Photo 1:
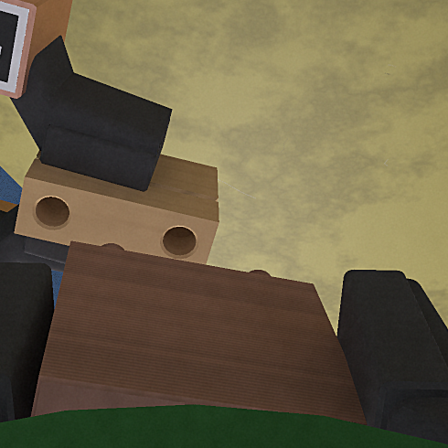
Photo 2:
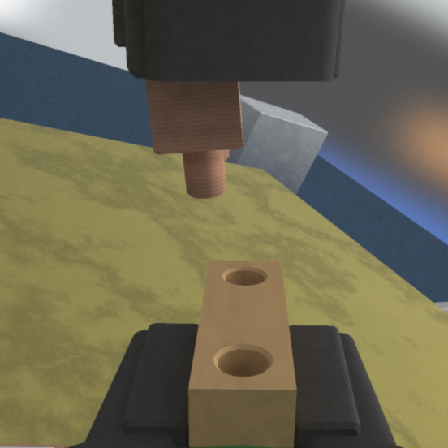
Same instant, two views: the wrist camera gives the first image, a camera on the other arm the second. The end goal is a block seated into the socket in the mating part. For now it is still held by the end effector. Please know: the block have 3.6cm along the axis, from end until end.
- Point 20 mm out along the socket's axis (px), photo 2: (247, 169)
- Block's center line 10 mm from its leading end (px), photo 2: (204, 106)

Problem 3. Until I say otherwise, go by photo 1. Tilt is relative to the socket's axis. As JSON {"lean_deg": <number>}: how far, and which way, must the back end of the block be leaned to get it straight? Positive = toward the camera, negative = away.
{"lean_deg": -5.1}
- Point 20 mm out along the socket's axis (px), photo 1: (100, 296)
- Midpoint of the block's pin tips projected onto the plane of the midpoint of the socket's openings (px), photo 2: (210, 274)
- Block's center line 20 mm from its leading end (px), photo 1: (192, 347)

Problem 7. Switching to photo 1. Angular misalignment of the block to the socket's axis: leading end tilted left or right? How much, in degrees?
3.8 deg left

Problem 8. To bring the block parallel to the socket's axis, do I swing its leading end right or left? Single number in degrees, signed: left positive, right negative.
-3.8
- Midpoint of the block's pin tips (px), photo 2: (210, 175)
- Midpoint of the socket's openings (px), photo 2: (244, 311)
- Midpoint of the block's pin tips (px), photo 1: (184, 269)
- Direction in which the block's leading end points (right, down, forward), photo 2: [0.07, 0.96, 0.27]

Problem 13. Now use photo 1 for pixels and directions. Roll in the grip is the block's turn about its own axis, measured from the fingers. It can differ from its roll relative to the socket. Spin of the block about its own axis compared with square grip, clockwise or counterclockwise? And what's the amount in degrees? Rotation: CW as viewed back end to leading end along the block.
12.3 deg clockwise
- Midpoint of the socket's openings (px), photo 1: (116, 227)
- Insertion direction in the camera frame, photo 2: [-0.03, 0.95, 0.32]

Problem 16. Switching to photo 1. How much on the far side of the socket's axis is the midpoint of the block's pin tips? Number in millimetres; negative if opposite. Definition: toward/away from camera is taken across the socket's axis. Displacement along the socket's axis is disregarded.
-4.0

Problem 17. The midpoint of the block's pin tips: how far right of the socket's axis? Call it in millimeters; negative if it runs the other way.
12.3

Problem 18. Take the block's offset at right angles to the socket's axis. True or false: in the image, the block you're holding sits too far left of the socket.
False
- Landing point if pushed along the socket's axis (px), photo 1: (187, 218)

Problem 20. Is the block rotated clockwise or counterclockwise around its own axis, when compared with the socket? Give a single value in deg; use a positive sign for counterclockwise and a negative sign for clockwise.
1.2

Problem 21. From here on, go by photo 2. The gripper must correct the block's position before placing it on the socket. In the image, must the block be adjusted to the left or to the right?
To the right
